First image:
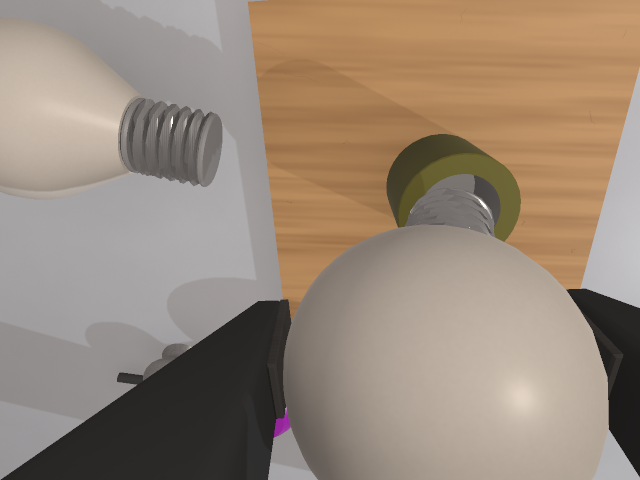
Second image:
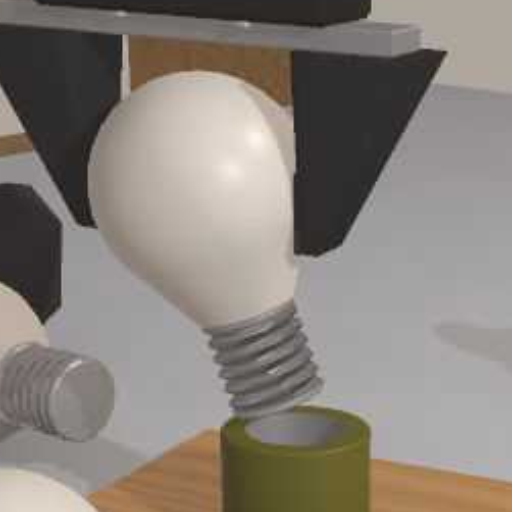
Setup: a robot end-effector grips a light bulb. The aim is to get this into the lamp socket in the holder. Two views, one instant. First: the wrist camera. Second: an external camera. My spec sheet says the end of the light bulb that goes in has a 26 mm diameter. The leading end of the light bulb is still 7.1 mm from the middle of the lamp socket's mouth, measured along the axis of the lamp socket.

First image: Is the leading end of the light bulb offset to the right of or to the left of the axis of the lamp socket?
Left
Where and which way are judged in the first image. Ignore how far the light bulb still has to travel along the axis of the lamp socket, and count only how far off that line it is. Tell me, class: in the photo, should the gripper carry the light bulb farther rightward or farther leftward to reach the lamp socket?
It should carry it farther rightward.
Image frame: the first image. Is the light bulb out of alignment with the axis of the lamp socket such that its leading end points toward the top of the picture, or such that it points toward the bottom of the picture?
Up
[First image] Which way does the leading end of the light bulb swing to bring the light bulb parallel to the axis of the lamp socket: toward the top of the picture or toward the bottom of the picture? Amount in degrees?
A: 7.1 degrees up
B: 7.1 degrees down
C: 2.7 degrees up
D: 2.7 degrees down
B
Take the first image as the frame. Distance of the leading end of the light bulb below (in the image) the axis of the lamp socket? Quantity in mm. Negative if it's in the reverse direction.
0.5
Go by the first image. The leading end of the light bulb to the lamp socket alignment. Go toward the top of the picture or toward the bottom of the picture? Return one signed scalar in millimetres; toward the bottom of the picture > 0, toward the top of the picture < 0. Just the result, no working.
-0.5
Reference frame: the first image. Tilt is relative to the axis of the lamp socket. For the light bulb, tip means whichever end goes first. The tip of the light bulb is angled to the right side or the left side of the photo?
It is angled to the right side.
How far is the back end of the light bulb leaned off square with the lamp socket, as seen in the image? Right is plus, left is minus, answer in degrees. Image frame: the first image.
-17.2°
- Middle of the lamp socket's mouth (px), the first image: (458, 213)
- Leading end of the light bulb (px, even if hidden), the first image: (449, 223)
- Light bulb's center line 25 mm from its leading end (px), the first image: (442, 269)
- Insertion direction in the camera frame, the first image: [0.03, -0.43, 0.90]
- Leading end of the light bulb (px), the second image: (279, 400)
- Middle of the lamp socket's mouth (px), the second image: (295, 428)
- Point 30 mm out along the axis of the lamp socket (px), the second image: (295, 319)
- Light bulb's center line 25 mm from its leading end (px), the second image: (247, 312)
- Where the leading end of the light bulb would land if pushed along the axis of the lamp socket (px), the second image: (279, 426)
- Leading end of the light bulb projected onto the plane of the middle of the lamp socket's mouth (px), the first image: (443, 214)
